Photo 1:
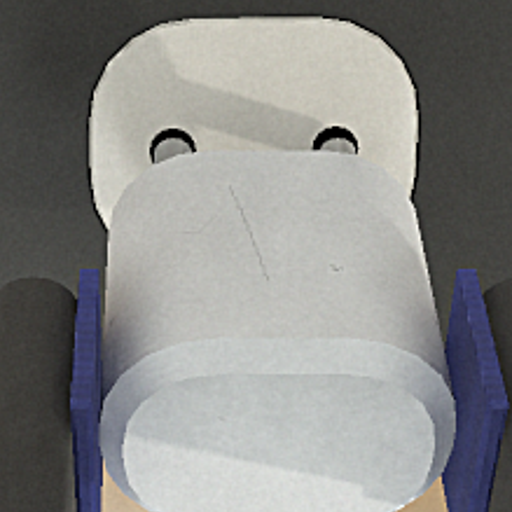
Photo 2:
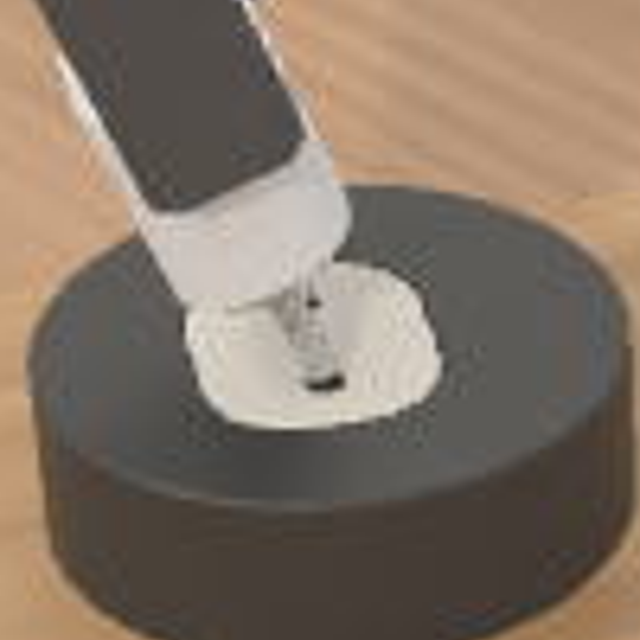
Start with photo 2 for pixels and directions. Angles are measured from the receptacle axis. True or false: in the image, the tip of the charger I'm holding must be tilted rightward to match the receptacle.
False

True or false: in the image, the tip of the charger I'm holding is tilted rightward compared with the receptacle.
True
